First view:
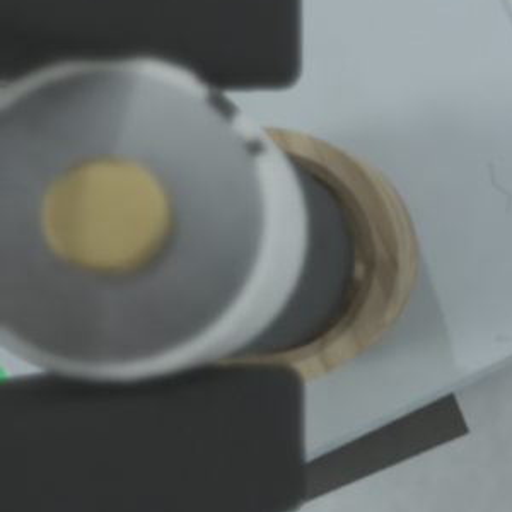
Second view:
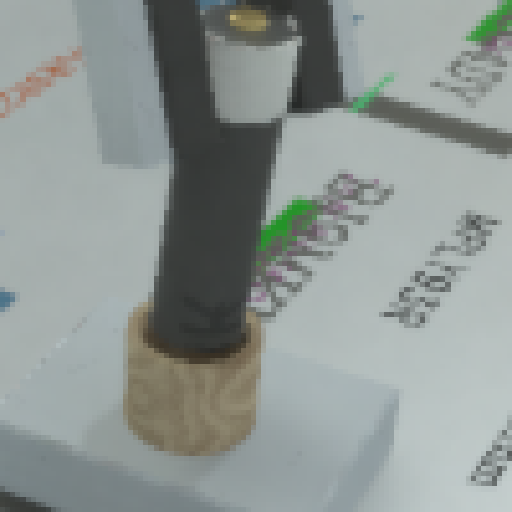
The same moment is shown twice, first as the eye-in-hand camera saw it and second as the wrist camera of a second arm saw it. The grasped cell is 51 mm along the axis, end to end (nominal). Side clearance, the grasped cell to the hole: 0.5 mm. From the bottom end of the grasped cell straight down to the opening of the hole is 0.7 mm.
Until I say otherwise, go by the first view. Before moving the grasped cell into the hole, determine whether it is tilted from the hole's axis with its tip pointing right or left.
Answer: Left
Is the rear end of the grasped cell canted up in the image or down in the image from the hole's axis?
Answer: Up
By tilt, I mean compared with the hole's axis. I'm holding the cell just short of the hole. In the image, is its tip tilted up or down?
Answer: Down
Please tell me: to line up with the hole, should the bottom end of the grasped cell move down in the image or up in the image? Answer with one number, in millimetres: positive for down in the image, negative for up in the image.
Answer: 0.0
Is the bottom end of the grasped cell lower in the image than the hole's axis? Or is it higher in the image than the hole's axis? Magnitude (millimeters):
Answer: 0.0 mm
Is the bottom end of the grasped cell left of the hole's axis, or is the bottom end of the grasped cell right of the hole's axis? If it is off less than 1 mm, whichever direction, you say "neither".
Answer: neither
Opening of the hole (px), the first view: (263, 258)
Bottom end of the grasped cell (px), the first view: (261, 258)
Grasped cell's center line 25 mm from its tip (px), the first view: (207, 243)
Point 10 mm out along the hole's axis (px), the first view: (235, 260)
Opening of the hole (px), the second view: (195, 329)
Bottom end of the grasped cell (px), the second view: (195, 325)
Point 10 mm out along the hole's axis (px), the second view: (199, 273)
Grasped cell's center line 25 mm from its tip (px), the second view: (220, 183)
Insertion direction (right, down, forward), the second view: [-0.07, 0.84, 0.55]
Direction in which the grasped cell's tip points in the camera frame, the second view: [-0.15, 0.81, 0.56]
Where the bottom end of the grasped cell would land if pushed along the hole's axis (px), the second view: (195, 329)
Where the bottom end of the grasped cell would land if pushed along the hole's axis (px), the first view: (263, 257)
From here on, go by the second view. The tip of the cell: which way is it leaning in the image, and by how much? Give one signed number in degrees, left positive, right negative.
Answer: 5°
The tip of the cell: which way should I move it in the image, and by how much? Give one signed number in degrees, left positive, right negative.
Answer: -5°
